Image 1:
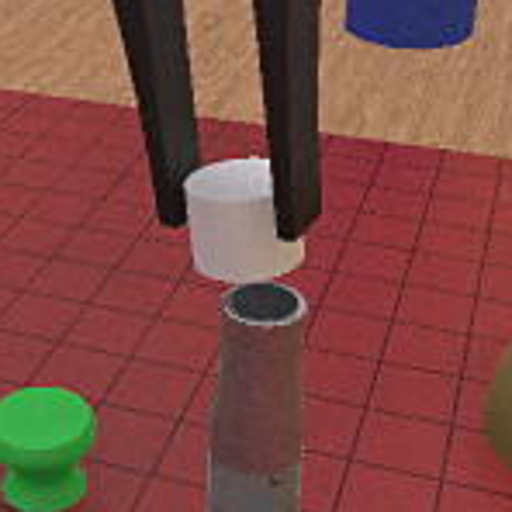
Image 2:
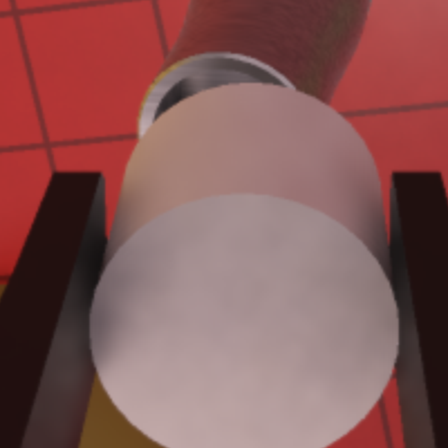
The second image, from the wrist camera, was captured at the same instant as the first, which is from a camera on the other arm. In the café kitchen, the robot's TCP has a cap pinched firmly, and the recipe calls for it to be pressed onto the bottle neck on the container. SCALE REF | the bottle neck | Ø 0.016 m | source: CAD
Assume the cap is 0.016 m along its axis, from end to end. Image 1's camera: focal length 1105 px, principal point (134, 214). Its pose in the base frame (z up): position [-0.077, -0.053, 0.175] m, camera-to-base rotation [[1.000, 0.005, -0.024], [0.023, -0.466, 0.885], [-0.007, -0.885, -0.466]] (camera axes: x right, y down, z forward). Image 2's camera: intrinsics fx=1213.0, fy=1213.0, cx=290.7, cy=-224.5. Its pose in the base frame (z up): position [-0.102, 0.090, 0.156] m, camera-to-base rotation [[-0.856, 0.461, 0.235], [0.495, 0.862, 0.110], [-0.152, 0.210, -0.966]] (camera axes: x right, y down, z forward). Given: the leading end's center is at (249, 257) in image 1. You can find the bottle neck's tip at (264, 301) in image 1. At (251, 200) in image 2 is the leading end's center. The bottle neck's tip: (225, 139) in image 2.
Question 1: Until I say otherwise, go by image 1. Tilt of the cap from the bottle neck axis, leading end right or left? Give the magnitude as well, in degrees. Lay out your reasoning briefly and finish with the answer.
Leading end at (249, 257)
10 mm back along its center line: (243, 209)
If it were straight, that would be at (251, 210)
The difference has a component of 7.5 px left
At about 5.44 px/mm, that's 7.5 / 5.44 = 1.4 mm
Its tail end leans asin(1.4 / 10) = 8° that way, so its leading end points right
Answer: 8 degrees right
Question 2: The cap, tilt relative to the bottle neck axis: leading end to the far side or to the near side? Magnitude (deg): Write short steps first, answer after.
If it were straight, the cap would be seen about 60° from end-on
It's seen about 64° from end-on
Its tail end leans 64 - 60 = 4° to the far side, so its leading end points to the near side
Answer: 4 degrees to the near side
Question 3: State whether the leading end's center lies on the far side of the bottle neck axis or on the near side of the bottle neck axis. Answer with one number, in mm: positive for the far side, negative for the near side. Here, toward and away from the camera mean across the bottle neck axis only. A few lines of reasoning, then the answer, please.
Image 1: leading end at (249, 257), bottle neck at (264, 301)
Image 2: leading end at (251, 200), bottle neck at (225, 139)
Let g be the gap along the axis, d the offset away from image 1's camera, and s the offset to the right in image 1
s ≈ -3.2 mm
In image 1 it looks 8.0 mm out along the axis: 0.85 g + 0.53 d = 8.0
In image 2 it looks 3.8 mm across the axis (right is positive): 0.71 d - 0.71 s = 3.8
Solving: g = 8.1 mm, d = 2.2 mm
Answer: 2.2
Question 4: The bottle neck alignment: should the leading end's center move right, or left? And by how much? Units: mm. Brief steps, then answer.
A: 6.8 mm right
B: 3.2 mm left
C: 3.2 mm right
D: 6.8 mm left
Leading end at (249, 257), bottle neck at (264, 301)
Gap along the axis ≈ 8.1 mm
Pushed straight on, it lands at (247, 294)
Its miss has a component of 17.0 px left
Scale that way ≈ 5.27 px/mm
Offset = 17.0 / 5.27 = 3.2 mm
Answer: C
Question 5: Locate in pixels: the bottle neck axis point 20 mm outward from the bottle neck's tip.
(269, 207)
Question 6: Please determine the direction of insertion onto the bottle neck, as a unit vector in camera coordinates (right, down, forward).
[0.01, 0.88, 0.47]
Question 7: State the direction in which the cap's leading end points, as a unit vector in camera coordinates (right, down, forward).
[0.14, 0.91, 0.39]
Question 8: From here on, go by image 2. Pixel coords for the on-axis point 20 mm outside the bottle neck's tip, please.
(167, 280)
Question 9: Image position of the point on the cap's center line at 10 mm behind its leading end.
(247, 277)
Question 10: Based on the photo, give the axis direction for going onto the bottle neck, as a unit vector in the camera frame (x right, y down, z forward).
[0.15, -0.21, 0.97]
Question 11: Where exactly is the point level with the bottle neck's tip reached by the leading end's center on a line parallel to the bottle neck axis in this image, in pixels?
(268, 149)
